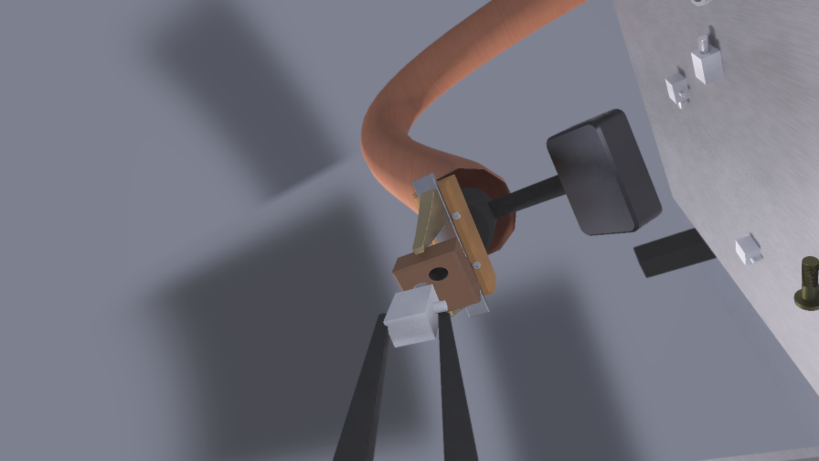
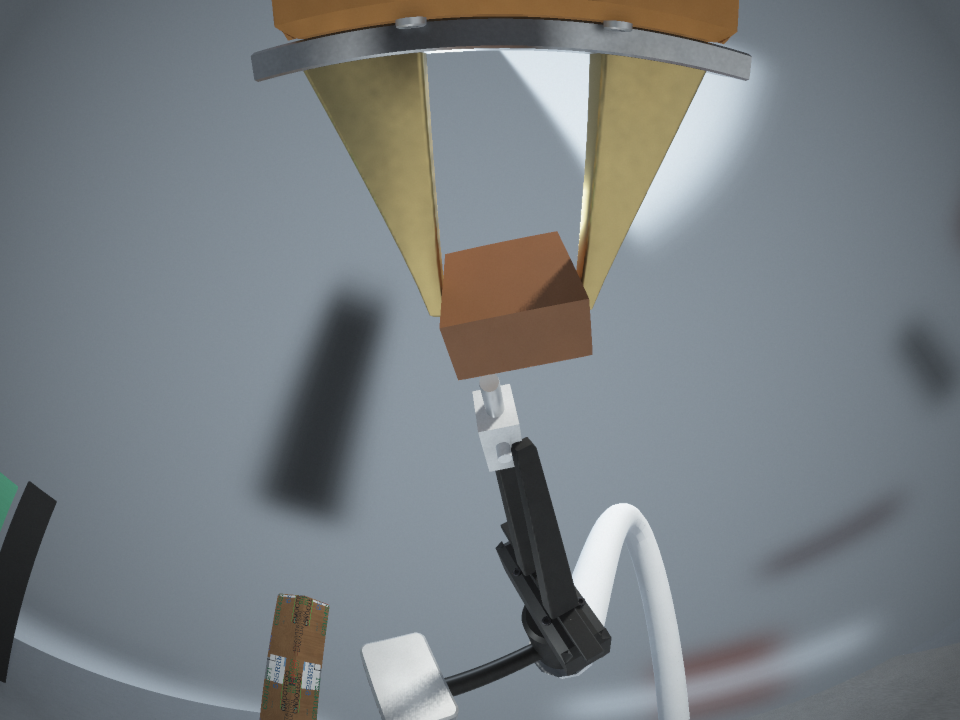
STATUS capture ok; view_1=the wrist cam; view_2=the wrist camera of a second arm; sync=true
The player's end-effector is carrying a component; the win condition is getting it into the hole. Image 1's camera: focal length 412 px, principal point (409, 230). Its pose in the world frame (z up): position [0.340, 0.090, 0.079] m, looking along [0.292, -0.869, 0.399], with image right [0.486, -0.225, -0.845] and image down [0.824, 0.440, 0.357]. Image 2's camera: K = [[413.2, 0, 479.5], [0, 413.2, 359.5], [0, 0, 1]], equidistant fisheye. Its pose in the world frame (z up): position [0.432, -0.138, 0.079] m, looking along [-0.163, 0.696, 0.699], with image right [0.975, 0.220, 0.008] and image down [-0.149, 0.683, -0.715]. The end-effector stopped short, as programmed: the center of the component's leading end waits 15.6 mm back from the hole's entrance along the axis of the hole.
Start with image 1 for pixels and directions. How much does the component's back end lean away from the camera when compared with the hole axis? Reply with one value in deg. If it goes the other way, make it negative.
-2
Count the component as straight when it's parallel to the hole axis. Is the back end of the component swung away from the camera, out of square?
No
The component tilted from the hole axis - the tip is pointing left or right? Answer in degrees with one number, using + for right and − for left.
2
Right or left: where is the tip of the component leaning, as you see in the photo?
right
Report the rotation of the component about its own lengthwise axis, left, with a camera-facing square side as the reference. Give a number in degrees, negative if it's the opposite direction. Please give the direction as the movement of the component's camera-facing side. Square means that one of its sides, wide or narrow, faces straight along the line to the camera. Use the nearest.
36
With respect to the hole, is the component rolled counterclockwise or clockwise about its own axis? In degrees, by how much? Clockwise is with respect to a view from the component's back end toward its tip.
4° clockwise
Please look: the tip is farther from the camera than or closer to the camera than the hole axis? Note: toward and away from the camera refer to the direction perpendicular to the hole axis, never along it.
closer
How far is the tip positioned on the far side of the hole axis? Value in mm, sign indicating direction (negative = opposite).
-0.8
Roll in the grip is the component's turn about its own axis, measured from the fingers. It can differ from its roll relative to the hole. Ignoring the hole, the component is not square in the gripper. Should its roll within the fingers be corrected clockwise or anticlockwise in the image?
Clockwise
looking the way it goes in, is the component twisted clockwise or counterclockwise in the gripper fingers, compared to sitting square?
counterclockwise
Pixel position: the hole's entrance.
(438, 274)
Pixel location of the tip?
(422, 288)
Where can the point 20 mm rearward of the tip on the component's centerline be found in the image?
(414, 313)
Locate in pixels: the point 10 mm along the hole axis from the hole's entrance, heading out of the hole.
(436, 285)
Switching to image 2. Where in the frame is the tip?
(489, 381)
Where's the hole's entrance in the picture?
(492, 344)
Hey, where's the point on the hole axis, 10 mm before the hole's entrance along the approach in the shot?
(500, 374)
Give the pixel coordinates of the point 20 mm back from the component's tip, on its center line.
(499, 427)
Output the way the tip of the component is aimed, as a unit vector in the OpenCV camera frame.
[-0.17, -0.74, -0.65]
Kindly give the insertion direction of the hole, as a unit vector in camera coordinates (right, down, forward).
[-0.22, -0.73, -0.65]
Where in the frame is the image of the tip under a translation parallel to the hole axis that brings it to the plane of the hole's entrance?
(476, 337)
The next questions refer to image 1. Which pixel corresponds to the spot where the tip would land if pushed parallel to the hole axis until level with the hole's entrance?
(427, 269)
